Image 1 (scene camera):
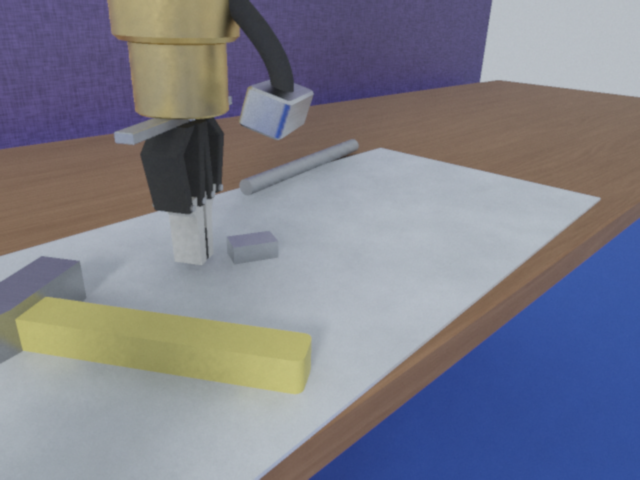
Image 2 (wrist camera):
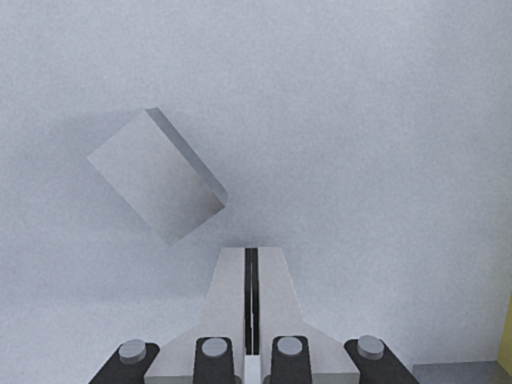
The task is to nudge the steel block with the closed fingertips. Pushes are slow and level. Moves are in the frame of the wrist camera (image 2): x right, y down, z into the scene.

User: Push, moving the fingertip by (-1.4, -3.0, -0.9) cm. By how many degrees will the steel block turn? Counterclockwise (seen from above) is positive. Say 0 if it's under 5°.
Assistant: 25

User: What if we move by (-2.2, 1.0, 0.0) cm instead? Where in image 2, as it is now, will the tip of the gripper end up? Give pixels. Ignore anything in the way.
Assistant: (185, 304)
